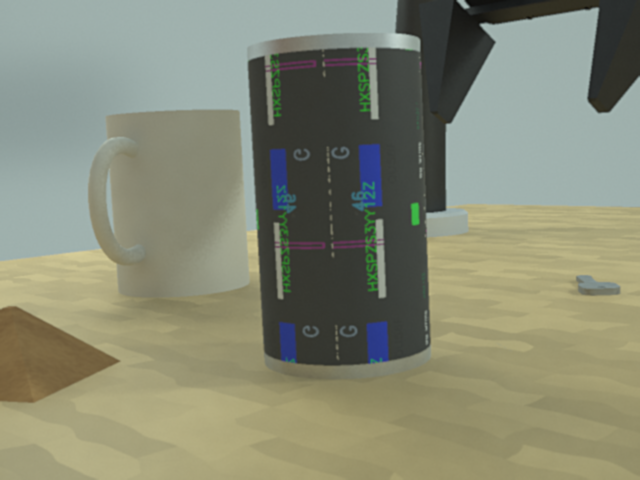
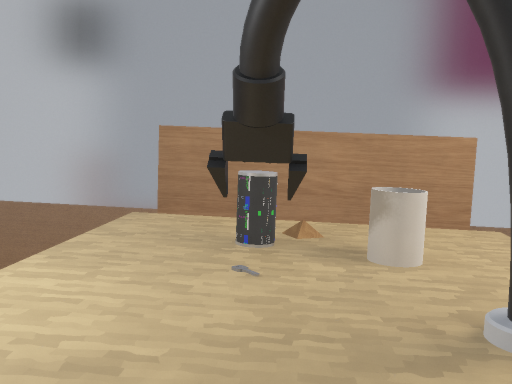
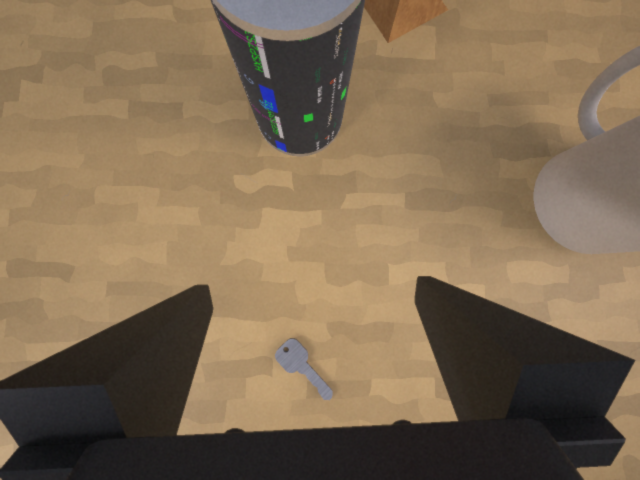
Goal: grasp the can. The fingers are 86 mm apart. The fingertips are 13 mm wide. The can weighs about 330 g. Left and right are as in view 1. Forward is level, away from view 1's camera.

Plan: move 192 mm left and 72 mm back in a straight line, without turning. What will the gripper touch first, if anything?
The can
